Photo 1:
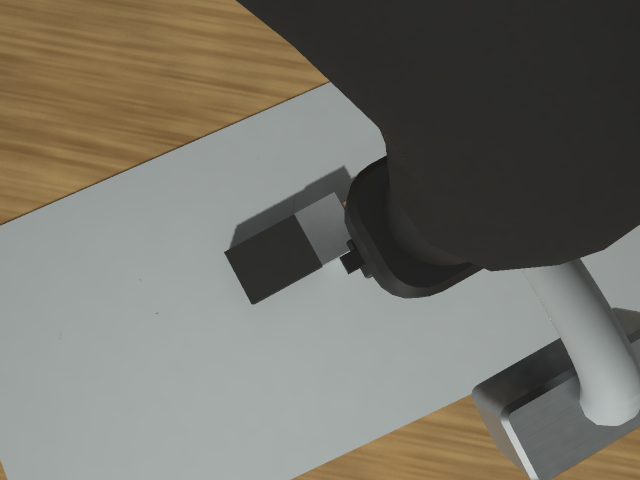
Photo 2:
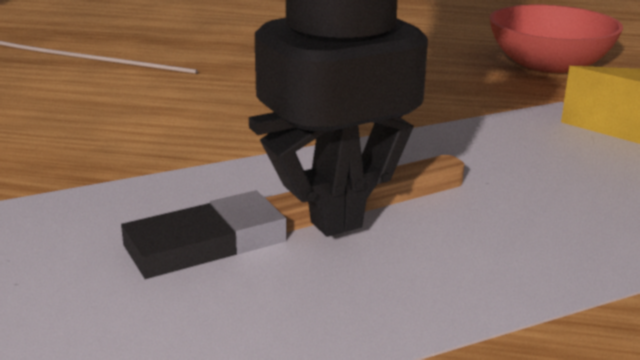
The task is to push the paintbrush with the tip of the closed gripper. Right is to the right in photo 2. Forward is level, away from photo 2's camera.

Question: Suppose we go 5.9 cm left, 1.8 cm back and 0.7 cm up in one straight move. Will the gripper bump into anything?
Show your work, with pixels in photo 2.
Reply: Path of the gripper's tip: (336, 224) to (210, 229)
Height above the table: 0.8 cm to 1.5 cm
After 1.2 cm, a finger hits the paintbrush at (284, 217).
Answer: Yes
